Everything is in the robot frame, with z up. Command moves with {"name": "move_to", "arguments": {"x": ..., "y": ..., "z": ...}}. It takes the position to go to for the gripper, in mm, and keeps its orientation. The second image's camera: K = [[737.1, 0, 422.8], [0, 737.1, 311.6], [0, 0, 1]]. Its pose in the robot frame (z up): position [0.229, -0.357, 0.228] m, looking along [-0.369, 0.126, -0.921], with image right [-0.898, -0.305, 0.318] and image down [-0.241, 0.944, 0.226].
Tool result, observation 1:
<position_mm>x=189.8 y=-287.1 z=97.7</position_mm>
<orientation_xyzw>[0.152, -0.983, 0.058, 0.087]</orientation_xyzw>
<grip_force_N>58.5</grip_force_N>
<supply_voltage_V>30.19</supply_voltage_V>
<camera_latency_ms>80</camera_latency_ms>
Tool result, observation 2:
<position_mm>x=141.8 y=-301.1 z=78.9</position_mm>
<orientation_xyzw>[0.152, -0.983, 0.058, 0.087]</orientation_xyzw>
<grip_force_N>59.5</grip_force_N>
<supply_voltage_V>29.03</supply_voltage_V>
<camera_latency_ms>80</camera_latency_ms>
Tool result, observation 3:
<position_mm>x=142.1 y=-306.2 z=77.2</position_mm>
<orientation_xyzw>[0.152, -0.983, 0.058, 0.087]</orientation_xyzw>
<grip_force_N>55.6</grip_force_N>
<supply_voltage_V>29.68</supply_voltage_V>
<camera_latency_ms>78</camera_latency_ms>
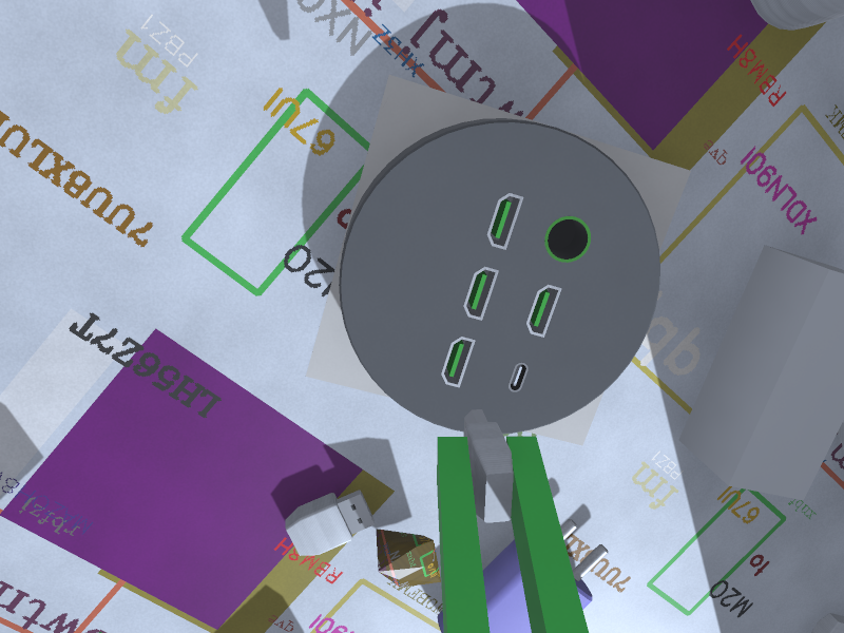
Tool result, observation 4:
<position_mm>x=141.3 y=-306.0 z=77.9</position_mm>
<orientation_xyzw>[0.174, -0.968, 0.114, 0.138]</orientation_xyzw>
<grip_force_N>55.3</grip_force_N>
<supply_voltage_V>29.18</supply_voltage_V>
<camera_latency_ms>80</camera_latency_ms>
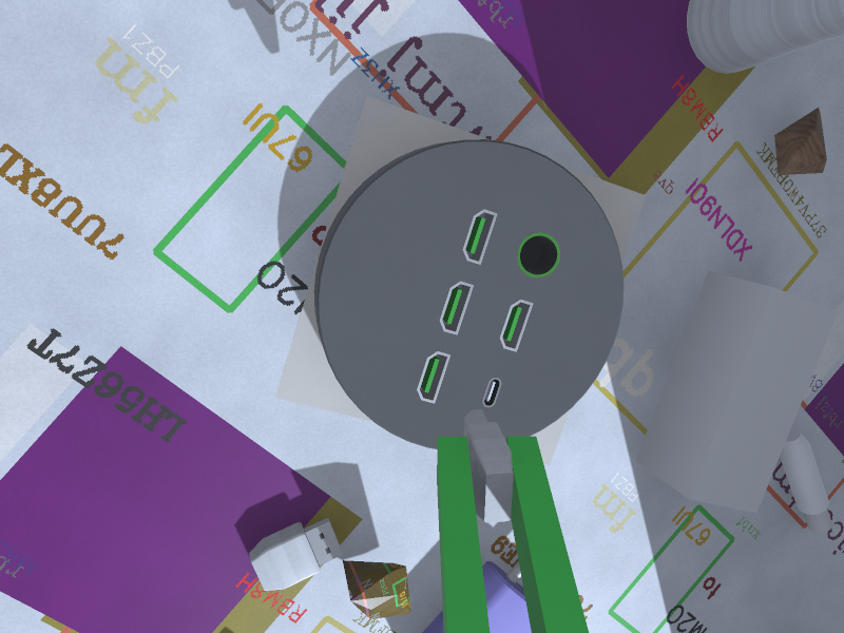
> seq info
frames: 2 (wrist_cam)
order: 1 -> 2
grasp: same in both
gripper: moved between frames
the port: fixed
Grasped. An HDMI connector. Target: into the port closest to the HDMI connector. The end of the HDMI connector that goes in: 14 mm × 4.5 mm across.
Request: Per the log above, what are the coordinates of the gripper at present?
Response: x=141.3 y=-306.0 z=77.9
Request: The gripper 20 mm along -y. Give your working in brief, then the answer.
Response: Now at x=141.3 y=-306.0 z=77.9
Move by x=0.0 y=-20.0 z=0.0
x: 141.3 + 0.0 = 141.3
y: -306.0 - 20.0 = -326.0
z: 77.9 + 0.0 = 77.9
Answer: {"name": "move_to", "arguments": {"x": 141.3, "y": -326.0, "z": 77.9}}
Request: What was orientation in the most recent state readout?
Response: [0.174, -0.968, 0.114, 0.138]
